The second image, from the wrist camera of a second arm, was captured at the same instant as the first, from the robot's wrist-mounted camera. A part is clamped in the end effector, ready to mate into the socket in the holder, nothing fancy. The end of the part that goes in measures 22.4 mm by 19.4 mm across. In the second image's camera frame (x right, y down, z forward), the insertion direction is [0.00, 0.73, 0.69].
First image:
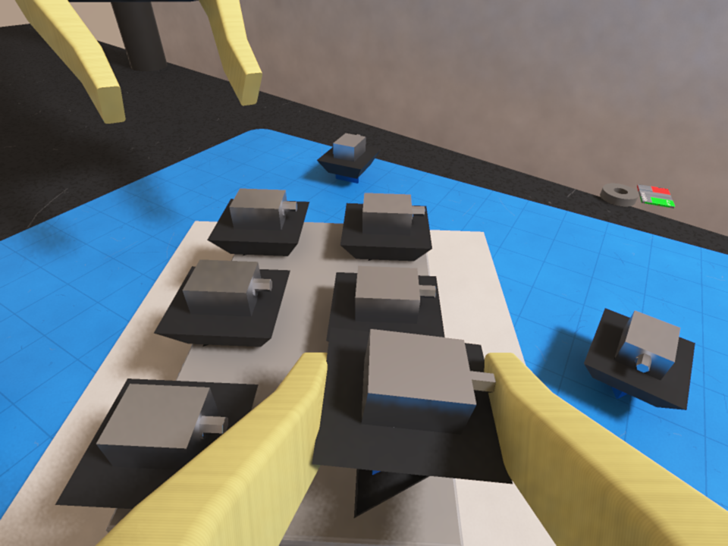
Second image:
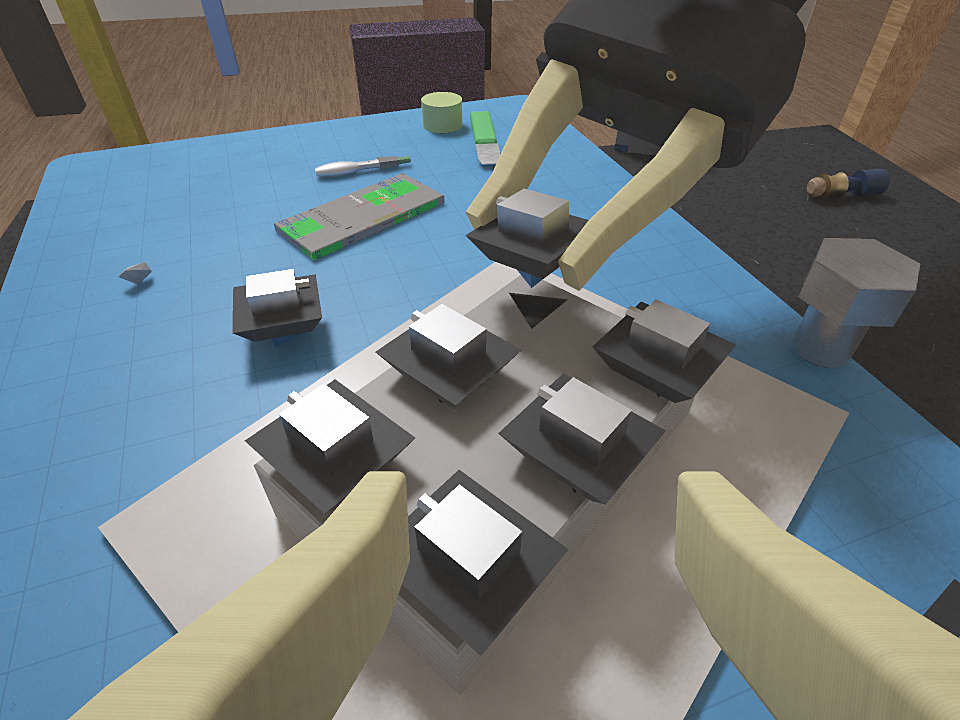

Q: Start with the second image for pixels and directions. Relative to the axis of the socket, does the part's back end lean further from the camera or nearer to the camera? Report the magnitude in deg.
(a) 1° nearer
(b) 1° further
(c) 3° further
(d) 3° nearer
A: c

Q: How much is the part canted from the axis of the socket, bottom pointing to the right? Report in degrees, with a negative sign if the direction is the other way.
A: 5

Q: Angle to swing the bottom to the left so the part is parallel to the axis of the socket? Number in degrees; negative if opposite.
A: 5

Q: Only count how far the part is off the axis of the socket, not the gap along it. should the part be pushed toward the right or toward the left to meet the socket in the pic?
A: toward the right

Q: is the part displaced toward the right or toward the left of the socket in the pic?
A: toward the left

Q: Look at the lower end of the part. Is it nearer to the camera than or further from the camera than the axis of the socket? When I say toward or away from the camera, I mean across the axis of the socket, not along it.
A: Further
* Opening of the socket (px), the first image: [383, 469]
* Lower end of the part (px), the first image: [394, 440]
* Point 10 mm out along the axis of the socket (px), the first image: [385, 453]
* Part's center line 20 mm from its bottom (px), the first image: [407, 400]
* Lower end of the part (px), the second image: [534, 273]
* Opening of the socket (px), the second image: [536, 306]
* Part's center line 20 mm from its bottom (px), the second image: [533, 234]
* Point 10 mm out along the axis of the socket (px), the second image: [537, 289]
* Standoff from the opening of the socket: 18.1 mm
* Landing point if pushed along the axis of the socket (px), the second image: [532, 304]
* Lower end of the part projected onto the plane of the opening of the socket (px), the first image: [391, 469]
